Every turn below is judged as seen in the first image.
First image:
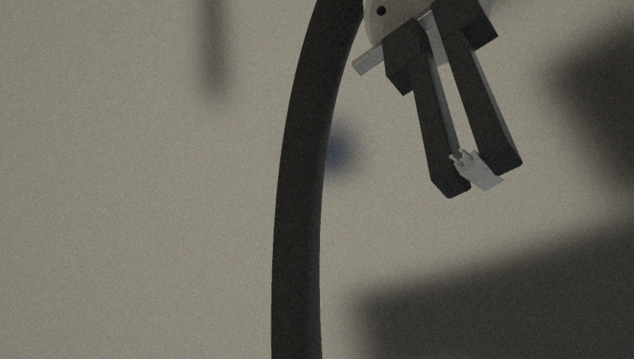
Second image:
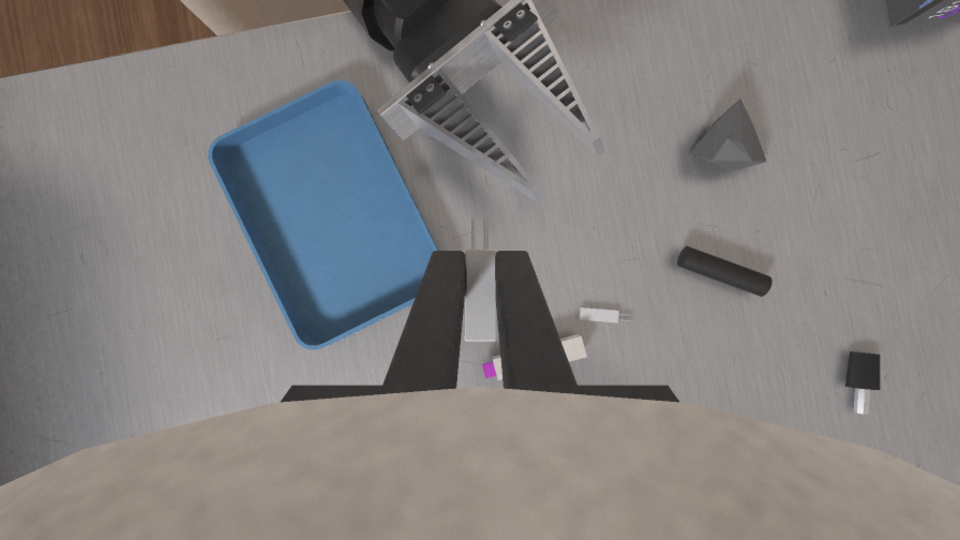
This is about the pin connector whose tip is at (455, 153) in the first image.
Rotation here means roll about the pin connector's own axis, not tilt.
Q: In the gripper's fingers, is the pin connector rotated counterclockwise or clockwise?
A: counterclockwise
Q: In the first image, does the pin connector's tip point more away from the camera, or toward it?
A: toward
